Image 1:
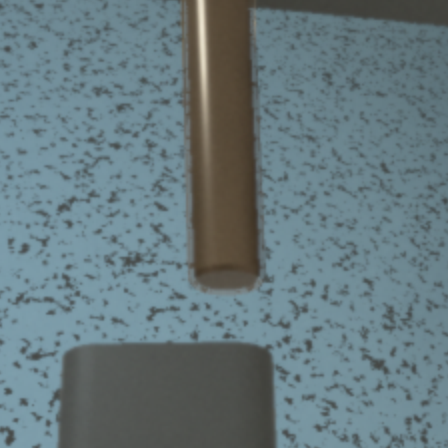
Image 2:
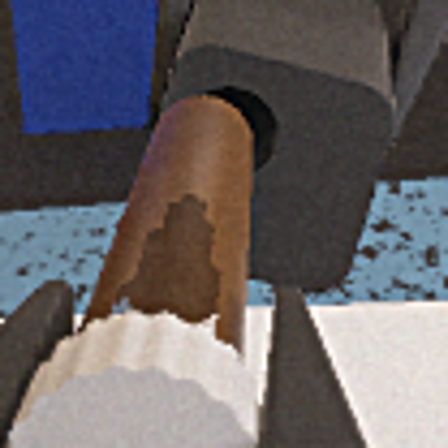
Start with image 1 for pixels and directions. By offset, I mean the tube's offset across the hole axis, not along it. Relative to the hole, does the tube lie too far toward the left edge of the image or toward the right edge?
It lies too far toward the right edge.

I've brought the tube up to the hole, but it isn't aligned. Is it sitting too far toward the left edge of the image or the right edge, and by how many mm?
The right edge, 3.7 mm

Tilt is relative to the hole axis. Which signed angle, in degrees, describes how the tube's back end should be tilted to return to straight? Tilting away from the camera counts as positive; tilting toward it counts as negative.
+9°

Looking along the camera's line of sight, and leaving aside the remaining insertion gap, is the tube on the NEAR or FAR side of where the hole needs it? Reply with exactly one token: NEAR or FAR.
NEAR

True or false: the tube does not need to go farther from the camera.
False

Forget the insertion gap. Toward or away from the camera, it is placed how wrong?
Too much toward the camera
